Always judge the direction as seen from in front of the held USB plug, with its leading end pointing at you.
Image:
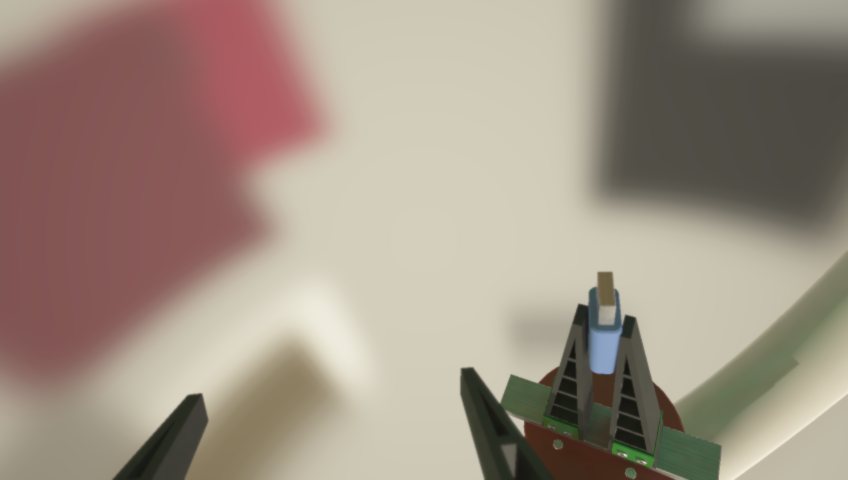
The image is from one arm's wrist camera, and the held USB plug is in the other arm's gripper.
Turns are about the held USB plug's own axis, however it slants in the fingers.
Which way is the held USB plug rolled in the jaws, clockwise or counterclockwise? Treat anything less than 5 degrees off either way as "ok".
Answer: Counterclockwise
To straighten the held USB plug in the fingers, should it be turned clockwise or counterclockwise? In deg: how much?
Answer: Clockwise, 16 degrees
